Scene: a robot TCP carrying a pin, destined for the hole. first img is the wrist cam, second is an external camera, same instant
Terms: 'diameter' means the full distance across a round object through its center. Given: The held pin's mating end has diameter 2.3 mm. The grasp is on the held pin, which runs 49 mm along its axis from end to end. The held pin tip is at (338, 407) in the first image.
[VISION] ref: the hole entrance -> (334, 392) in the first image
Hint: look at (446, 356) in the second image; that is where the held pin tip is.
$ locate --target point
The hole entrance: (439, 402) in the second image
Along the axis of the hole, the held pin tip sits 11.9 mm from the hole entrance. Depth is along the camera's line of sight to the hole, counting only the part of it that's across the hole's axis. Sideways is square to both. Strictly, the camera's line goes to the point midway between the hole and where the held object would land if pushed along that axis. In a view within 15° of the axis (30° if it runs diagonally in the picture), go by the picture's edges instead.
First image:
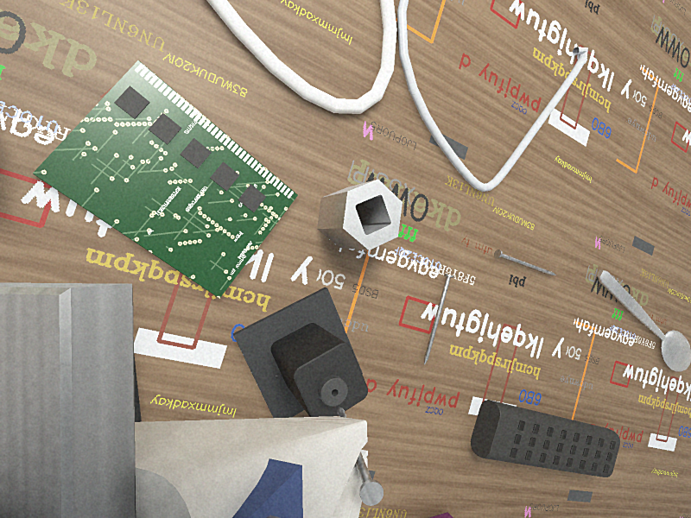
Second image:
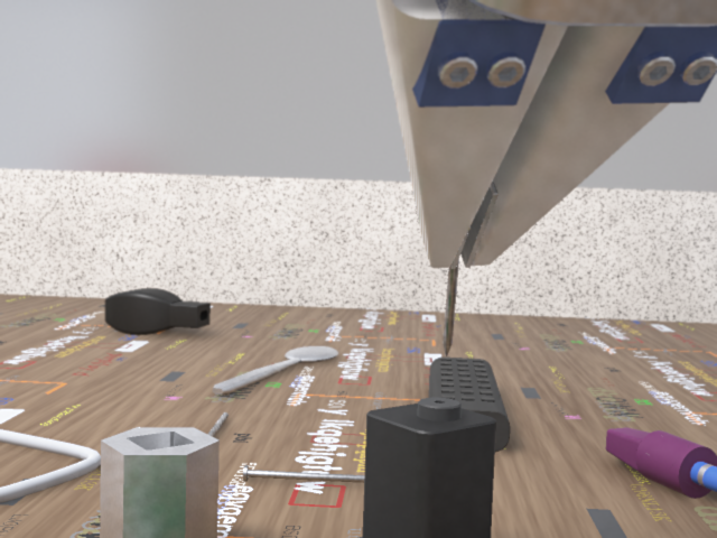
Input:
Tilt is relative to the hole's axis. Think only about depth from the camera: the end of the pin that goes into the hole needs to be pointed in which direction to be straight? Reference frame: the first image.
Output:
Toward the camera
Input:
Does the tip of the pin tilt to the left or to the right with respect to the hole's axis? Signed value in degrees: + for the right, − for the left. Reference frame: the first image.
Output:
8
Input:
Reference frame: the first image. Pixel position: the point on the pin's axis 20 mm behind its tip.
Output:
(349, 433)
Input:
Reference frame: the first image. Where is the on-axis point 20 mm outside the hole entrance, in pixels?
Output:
(358, 415)
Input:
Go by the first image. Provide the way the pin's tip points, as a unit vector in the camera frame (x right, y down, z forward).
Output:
[-0.16, -0.01, 0.99]
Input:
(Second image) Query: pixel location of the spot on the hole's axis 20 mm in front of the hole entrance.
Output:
(443, 320)
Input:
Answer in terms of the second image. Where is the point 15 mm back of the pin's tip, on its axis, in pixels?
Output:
(451, 297)
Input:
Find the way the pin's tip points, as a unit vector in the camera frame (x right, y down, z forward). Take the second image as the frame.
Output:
[-0.04, 0.94, 0.33]
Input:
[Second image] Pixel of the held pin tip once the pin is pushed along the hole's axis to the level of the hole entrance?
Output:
(444, 405)
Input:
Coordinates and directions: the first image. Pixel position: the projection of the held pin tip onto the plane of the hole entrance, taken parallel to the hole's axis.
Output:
(326, 394)
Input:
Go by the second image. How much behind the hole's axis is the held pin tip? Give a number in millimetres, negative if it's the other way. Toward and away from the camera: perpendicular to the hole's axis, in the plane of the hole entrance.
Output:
-3.0
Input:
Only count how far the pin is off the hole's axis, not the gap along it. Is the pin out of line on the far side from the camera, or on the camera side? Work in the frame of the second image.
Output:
On the camera side, 3.0 mm.
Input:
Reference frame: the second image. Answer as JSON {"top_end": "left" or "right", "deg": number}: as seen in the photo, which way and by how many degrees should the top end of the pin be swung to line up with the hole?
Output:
{"top_end": "left", "deg": 2}
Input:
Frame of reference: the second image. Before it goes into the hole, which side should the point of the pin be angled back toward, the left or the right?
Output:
It should be angled back toward the right.
